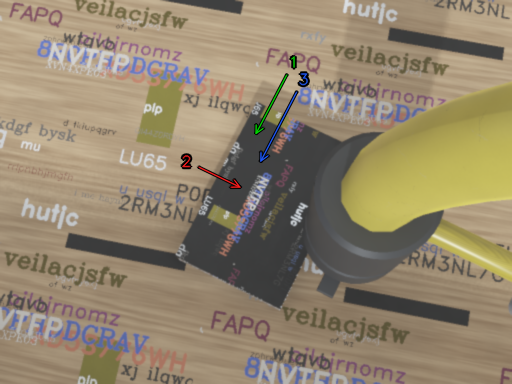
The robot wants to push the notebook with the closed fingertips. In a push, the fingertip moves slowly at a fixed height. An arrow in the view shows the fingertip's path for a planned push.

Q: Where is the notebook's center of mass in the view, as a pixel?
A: (268, 203)

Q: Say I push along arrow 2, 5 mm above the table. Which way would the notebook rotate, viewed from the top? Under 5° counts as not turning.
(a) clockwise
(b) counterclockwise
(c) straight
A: c
